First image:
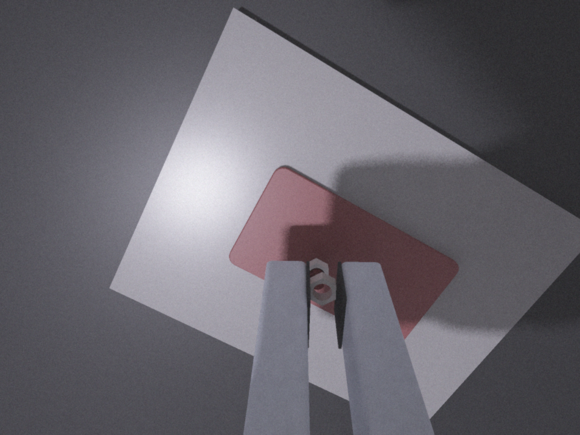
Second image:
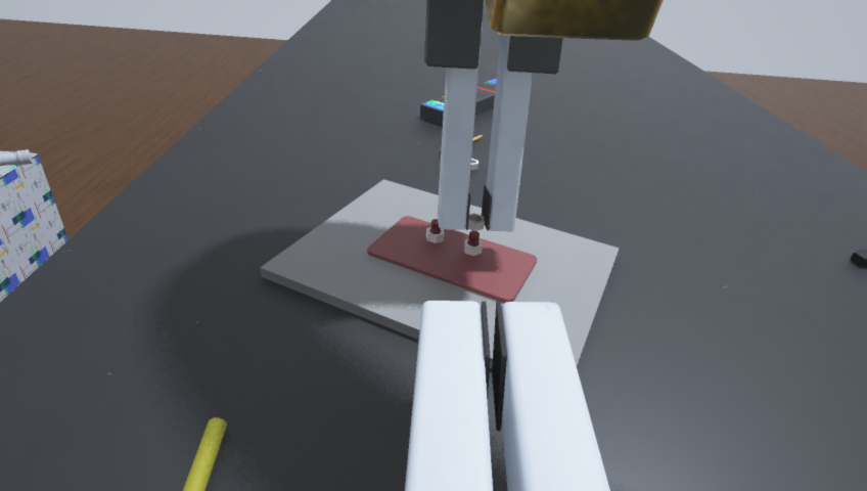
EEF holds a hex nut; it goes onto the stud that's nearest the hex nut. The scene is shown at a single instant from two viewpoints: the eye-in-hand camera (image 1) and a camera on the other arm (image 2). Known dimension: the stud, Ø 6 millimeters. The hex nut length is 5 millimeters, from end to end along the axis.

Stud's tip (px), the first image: x=317, y=283
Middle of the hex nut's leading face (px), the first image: x=321, y=285
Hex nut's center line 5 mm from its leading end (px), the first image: x=322, y=292
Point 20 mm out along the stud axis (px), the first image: x=320, y=313
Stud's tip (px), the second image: x=474, y=233
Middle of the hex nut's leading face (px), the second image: x=473, y=226
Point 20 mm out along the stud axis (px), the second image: x=478, y=201
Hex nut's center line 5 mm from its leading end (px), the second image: x=475, y=218
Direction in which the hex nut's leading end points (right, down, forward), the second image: [-0.11, 0.84, 0.52]
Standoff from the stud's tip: 6.1 mm
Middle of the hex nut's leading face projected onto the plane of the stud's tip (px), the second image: x=472, y=235
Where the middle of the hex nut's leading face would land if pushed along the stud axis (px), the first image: x=321, y=277

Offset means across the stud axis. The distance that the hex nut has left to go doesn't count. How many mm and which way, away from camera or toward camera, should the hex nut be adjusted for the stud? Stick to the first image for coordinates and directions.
2.5 mm away from the camera.

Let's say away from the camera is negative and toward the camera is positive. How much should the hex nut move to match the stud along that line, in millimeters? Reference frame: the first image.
-2.5 mm
